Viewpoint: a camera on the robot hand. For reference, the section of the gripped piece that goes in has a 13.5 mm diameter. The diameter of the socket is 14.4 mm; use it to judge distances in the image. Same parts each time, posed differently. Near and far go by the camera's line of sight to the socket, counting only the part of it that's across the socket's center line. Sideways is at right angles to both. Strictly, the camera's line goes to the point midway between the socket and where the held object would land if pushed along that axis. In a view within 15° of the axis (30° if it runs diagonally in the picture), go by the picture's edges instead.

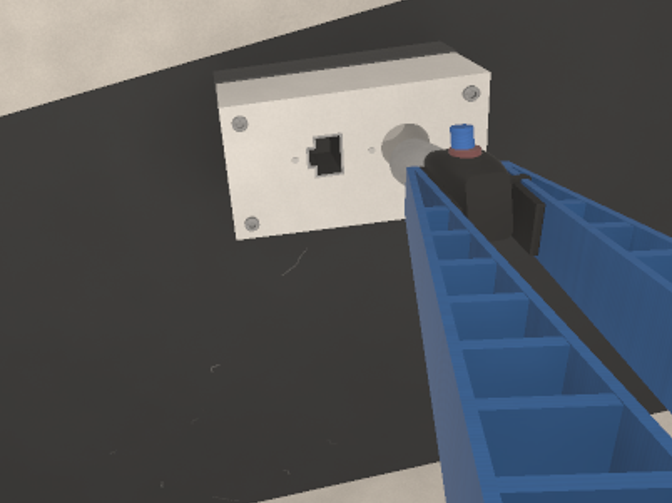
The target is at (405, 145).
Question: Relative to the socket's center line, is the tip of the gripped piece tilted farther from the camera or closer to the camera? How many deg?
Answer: farther, 9 deg
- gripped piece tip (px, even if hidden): (412, 161)
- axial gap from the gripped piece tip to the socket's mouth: 11.4 mm

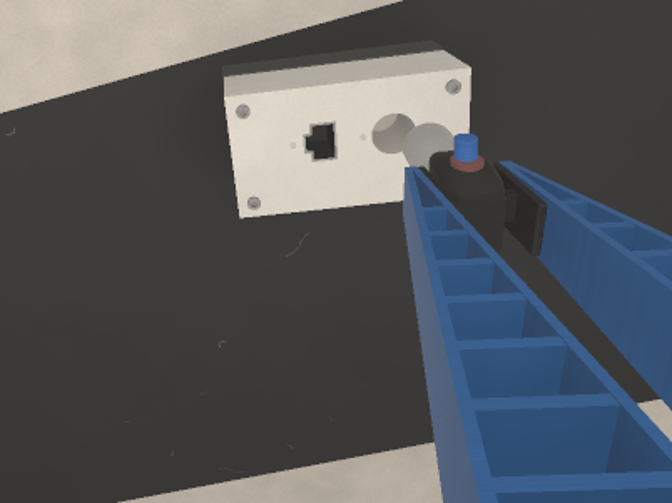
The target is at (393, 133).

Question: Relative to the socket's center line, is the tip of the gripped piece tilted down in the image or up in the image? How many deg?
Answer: up, 1 deg
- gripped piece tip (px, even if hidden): (427, 144)
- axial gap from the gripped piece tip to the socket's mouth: 27.8 mm

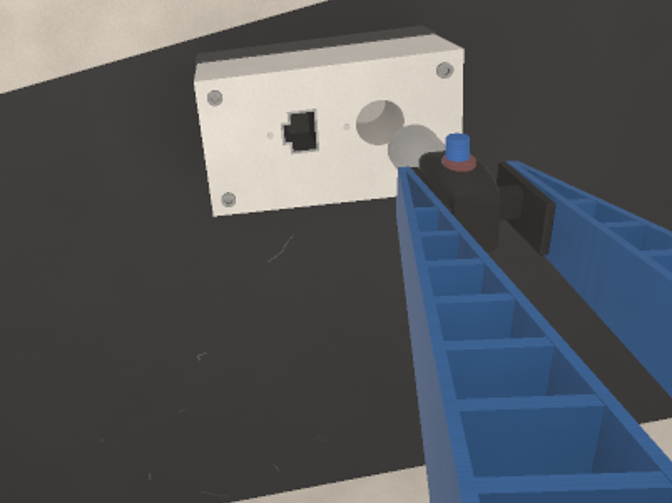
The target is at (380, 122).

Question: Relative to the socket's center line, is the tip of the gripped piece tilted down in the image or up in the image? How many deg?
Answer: up, 1 deg
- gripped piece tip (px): (411, 146)
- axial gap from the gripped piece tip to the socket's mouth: 14.4 mm

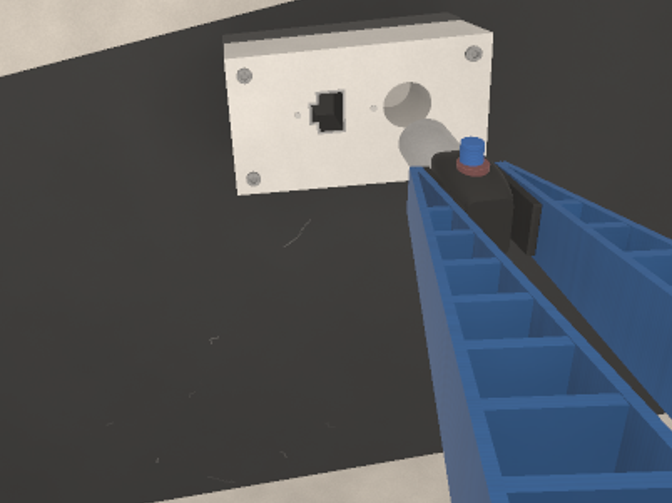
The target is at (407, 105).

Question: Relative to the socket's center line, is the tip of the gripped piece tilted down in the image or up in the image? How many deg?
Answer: up, 5 deg
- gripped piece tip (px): (422, 140)
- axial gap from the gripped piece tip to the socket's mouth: 17.4 mm

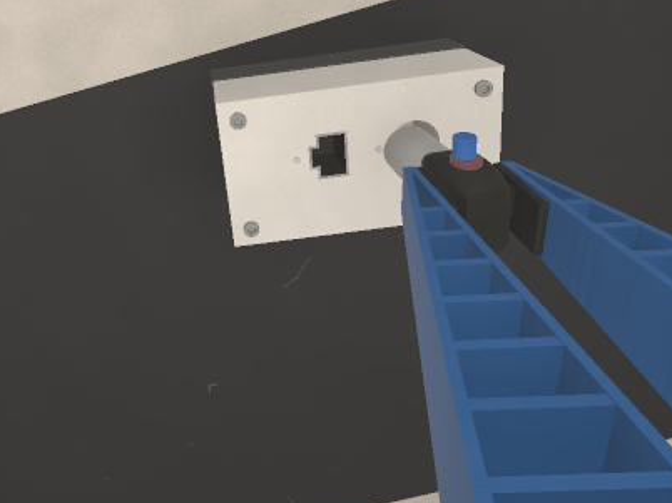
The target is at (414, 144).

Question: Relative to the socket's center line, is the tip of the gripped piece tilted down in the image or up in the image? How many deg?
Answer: 0 deg
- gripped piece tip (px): (406, 148)
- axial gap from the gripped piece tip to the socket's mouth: 2.3 mm

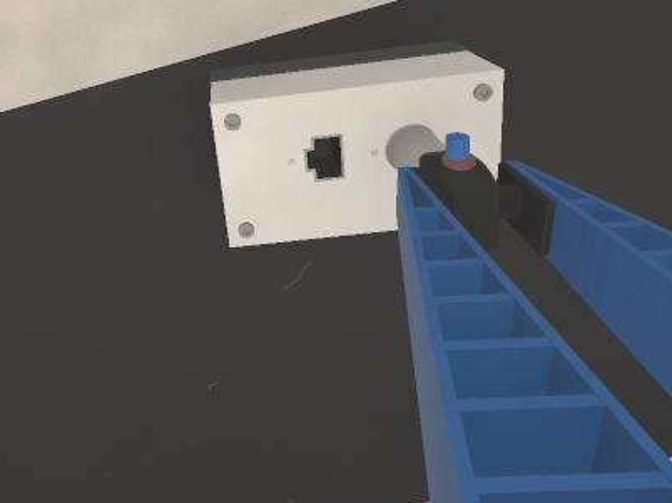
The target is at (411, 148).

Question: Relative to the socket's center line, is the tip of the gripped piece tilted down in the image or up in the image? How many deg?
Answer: 0 deg
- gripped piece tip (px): (411, 147)
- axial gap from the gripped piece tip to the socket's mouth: 0.2 mm

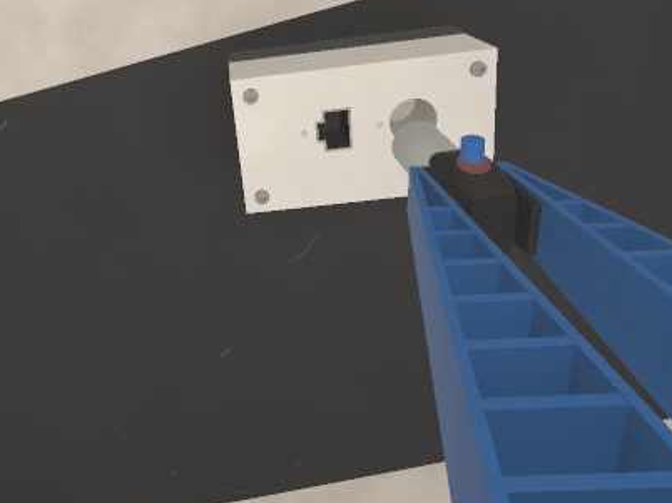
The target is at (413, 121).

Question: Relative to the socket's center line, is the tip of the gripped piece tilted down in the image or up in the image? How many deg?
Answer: up, 3 deg
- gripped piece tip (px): (415, 143)
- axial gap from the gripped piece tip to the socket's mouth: 16.8 mm
